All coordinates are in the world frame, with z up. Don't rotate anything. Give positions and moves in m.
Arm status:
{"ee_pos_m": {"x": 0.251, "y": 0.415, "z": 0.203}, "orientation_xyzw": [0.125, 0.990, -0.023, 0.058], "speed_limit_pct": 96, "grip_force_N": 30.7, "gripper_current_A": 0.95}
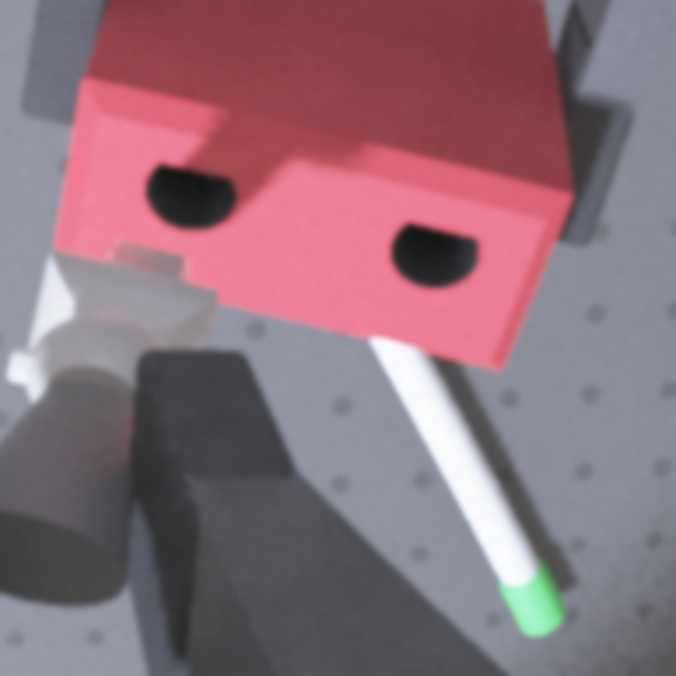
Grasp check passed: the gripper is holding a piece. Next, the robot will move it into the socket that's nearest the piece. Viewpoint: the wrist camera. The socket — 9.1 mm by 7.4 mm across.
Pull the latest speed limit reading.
96%

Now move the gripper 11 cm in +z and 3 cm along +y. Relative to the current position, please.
{"x": 0.000, "y": 0.030, "z": 0.110}
